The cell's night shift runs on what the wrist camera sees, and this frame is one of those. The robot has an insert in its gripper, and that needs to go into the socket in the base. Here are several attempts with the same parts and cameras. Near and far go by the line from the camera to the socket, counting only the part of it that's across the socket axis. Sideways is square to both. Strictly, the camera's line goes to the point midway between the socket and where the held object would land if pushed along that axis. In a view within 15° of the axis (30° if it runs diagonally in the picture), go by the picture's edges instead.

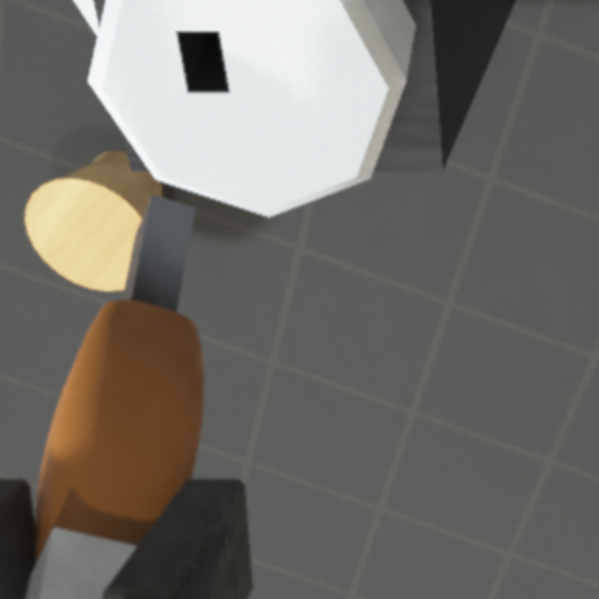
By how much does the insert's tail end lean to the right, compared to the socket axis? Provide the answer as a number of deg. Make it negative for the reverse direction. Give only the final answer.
7
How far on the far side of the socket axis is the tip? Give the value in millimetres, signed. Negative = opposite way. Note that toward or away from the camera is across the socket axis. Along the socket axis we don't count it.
3.4
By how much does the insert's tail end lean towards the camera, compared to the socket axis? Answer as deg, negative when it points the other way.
-17
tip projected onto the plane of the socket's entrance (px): [210, 91]
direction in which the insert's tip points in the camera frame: [0.03, -0.88, 0.47]

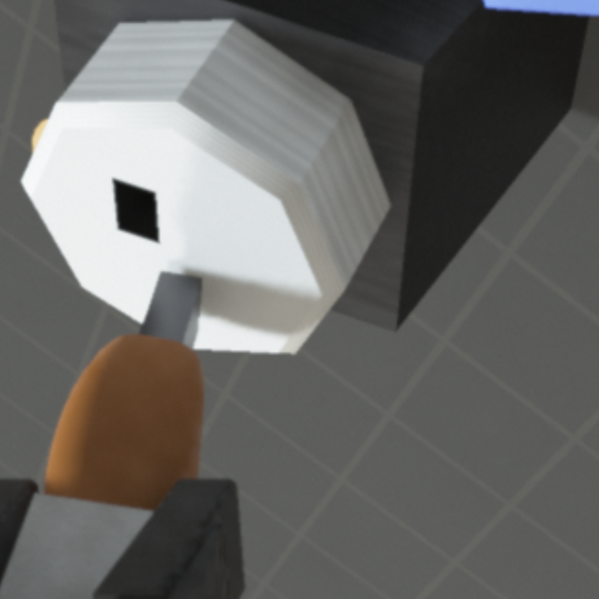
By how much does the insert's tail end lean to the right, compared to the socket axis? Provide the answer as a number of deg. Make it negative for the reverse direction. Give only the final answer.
8
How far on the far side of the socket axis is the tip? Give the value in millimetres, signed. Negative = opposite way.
7.4
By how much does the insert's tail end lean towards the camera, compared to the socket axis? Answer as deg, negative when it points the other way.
16
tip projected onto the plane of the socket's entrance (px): [185, 291]
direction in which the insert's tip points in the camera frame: [0.00, -0.68, 0.73]

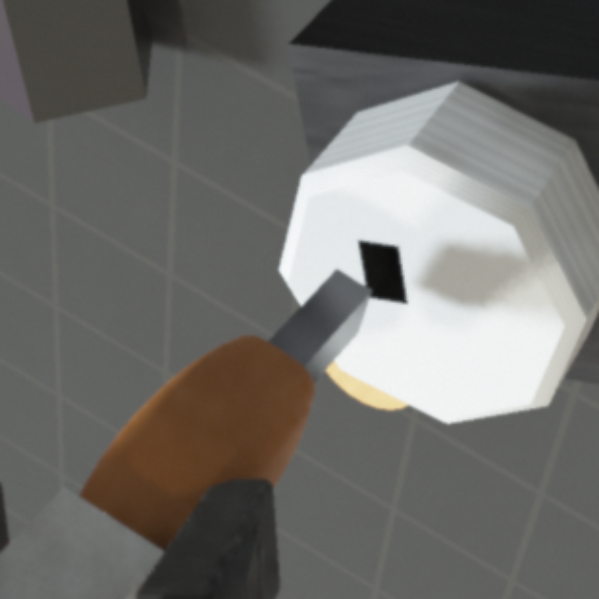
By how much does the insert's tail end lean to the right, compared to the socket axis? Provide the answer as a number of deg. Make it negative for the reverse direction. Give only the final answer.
-4
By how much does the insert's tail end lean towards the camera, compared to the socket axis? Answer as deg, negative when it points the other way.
-8
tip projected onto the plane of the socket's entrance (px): [373, 267]
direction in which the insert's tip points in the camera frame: [0.45, -0.67, 0.60]

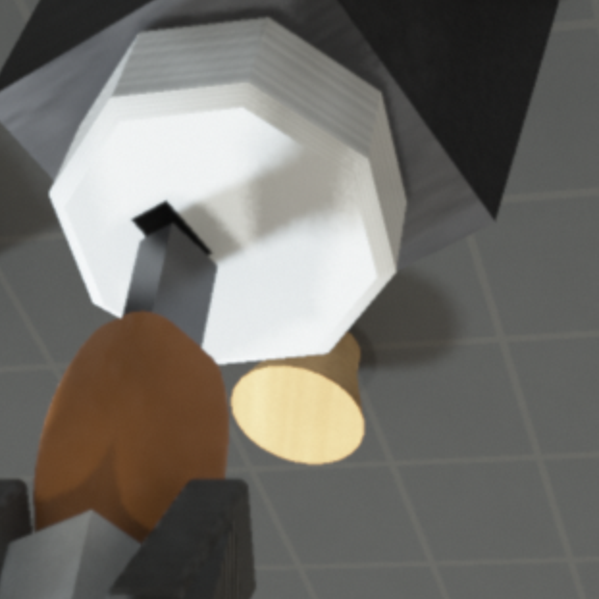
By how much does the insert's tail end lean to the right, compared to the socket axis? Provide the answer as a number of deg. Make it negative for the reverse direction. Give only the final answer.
4
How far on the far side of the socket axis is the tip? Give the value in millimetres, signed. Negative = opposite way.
0.9
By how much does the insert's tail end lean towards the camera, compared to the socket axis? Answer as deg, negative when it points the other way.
-10
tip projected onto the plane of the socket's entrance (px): [181, 246]
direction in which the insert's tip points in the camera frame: [0.00, -0.81, 0.59]

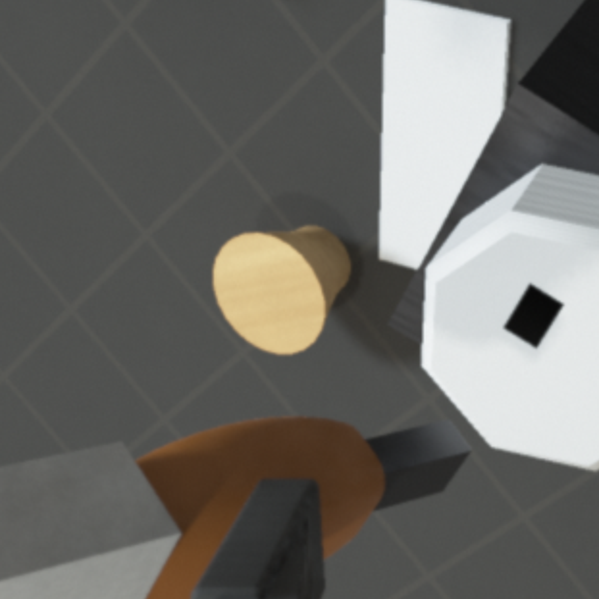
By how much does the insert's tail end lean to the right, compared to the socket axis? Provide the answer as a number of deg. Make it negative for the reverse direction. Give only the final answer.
-32
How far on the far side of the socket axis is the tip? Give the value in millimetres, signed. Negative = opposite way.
3.7
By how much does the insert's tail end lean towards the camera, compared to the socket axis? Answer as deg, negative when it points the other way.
0
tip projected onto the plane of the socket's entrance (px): [518, 335]
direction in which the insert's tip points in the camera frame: [0.66, -0.21, 0.72]

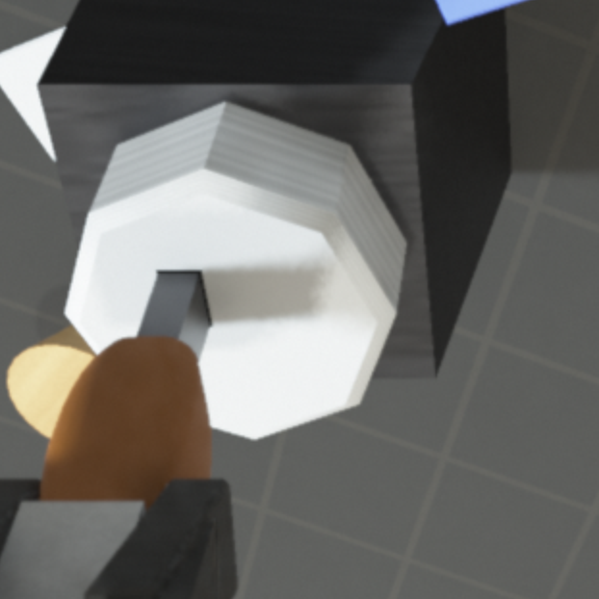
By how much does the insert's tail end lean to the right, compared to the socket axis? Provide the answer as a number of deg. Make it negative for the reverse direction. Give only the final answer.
0
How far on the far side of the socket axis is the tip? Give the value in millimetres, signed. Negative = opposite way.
0.0
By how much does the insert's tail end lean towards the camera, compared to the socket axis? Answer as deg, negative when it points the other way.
0
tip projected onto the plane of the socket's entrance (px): [184, 298]
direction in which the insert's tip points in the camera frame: [0.00, -0.68, 0.73]

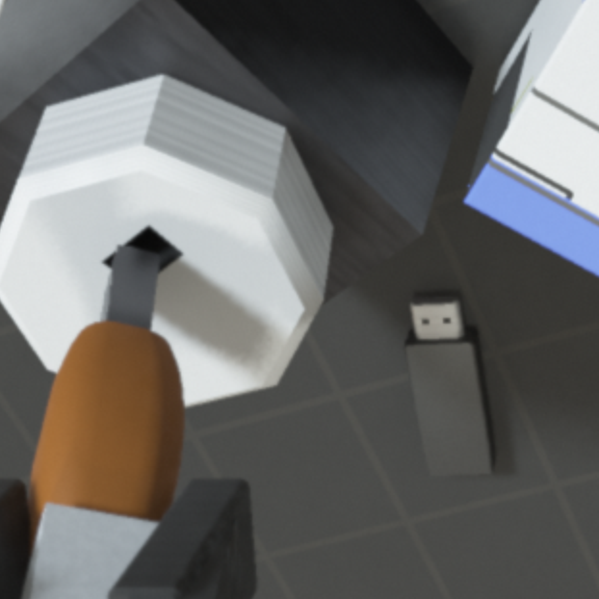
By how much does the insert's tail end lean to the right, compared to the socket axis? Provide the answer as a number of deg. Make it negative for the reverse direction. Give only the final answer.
5
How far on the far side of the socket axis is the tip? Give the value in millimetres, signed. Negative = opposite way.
1.2
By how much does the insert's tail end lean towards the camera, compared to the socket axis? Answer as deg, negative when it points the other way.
-2
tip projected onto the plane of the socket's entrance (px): [134, 264]
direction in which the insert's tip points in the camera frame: [-0.10, -0.75, 0.65]

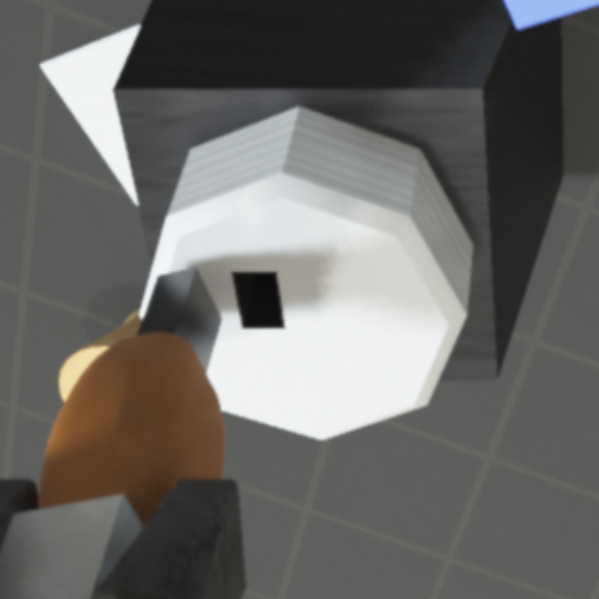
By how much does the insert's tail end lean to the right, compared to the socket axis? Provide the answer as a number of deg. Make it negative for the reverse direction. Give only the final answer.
0
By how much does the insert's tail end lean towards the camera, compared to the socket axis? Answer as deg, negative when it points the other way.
-1
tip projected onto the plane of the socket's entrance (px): [193, 286]
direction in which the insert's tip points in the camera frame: [0.01, -0.69, 0.72]
